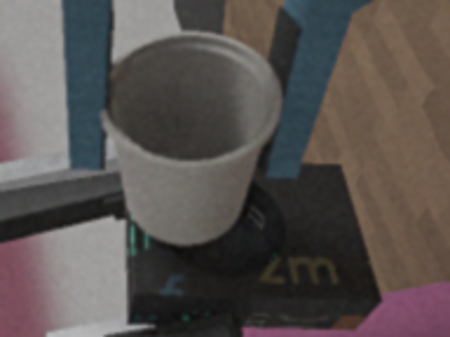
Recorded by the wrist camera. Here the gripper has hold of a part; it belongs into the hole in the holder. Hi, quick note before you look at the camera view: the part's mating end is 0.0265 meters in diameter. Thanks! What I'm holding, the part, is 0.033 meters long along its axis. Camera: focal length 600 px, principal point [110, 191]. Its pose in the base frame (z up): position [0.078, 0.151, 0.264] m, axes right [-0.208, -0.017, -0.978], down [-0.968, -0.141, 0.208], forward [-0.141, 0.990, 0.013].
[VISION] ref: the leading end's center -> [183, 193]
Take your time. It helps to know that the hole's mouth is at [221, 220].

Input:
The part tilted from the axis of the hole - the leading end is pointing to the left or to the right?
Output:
right

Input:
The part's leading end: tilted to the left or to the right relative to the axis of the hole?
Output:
right

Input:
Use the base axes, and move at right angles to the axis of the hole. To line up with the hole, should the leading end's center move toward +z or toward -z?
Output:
-z

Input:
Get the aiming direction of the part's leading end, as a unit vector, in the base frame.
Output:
[-0.67, 0.74, 0.05]

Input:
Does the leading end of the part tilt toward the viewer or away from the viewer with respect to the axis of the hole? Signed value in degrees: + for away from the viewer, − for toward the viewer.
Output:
6

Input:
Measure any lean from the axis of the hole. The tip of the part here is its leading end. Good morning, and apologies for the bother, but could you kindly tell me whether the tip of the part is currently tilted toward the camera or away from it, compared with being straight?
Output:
Away

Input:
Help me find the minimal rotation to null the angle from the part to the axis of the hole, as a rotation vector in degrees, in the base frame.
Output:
[6, 6, 2]
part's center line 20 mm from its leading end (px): [186, 138]
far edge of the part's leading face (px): [198, 150]
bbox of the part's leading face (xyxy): [126, 148, 242, 244]
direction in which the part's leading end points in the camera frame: [0.07, 0.56, 0.83]
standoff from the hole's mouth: 7.4 mm
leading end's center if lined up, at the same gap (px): [228, 201]
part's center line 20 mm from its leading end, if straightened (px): [199, 134]
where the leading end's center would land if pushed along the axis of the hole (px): [178, 212]
